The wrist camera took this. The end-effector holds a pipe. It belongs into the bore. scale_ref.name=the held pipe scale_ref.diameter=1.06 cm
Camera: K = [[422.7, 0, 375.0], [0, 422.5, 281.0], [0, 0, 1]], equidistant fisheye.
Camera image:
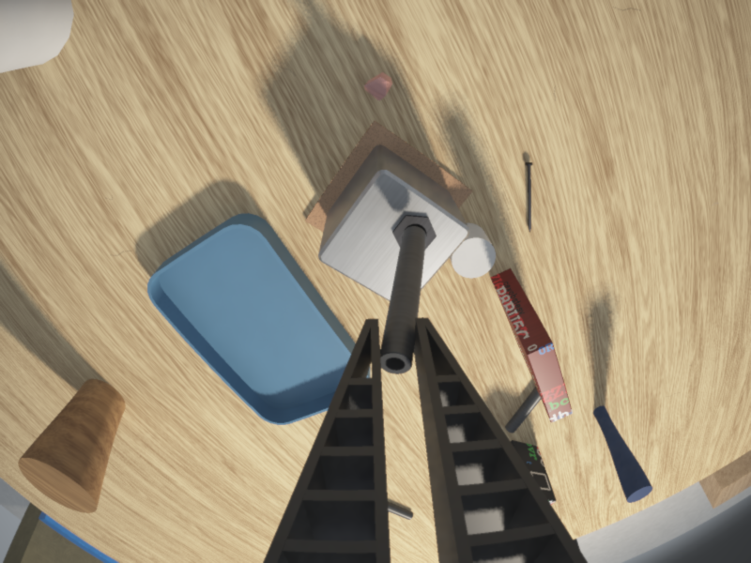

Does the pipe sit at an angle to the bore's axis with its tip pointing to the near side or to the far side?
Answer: Near side
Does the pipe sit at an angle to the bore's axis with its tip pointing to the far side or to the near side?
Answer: Near side
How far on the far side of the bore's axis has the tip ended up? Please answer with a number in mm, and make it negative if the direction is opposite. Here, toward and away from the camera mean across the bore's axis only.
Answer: -3.4
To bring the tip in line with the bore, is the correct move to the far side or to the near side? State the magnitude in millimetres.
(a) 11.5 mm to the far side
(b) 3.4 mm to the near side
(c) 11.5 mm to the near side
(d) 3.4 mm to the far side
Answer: d
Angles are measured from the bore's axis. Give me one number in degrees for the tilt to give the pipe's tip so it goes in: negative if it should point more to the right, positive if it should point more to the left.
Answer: +12°
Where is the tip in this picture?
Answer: [414, 236]
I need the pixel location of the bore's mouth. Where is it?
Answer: [414, 234]
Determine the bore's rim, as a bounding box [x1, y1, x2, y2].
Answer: [402, 223, 426, 245]
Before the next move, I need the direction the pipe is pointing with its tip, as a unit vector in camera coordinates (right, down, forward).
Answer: [0.15, -0.62, 0.77]
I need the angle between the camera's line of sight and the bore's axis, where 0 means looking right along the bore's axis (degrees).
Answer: 25
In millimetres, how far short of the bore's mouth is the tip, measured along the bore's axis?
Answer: 8.8 mm
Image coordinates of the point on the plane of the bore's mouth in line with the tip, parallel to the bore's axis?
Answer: [412, 228]
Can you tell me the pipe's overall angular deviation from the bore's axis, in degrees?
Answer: 13
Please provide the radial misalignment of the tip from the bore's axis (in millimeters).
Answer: 3.4
